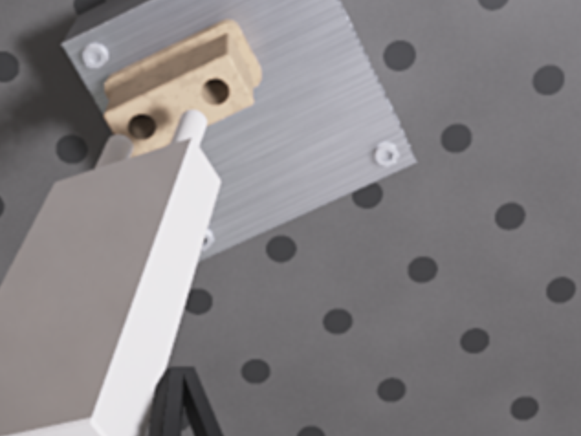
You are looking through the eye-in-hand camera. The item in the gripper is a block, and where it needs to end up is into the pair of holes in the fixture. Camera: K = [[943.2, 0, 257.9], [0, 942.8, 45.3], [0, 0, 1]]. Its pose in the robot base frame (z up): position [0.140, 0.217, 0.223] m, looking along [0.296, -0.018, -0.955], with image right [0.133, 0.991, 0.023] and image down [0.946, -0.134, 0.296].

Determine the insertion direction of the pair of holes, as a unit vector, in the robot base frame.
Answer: [0.00, 0.00, -1.00]

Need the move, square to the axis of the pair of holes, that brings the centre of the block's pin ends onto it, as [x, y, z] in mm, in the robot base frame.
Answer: [-1.3, 4.0, 0.0]

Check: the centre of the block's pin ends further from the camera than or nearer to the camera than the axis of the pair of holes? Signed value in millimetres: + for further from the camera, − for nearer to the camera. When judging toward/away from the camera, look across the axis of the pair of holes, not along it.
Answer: +2.6

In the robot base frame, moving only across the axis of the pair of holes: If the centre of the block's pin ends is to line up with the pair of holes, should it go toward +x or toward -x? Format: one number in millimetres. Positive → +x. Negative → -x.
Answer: -1.3

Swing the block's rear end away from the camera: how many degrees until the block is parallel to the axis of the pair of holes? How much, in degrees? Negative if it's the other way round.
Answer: -16.4

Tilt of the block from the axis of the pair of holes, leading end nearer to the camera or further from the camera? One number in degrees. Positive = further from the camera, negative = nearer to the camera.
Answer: -16.4

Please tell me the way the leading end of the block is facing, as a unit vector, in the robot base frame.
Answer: [-0.22, 0.21, -0.95]

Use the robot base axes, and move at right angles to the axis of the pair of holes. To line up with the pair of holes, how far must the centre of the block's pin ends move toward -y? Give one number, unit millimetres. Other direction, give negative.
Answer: -4.0

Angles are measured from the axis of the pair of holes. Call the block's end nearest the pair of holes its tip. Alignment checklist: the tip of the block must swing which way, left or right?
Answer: left

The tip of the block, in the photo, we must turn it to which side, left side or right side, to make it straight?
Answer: left

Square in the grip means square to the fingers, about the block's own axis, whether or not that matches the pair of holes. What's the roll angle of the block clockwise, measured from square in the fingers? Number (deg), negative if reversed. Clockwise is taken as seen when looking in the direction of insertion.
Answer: -28.9

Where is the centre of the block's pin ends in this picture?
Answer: (157,131)

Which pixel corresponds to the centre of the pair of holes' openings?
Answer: (178,109)

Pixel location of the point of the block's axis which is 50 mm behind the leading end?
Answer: (75,328)

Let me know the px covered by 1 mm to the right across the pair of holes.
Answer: 5.0

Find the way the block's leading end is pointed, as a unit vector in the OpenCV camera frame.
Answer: [0.16, -0.52, 0.84]

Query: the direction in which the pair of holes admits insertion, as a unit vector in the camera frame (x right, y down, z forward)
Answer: [-0.02, -0.30, 0.95]

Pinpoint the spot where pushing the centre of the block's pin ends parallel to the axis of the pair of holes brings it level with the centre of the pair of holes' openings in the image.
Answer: (159,118)

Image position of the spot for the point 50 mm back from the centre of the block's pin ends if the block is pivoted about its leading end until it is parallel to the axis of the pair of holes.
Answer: (129,263)
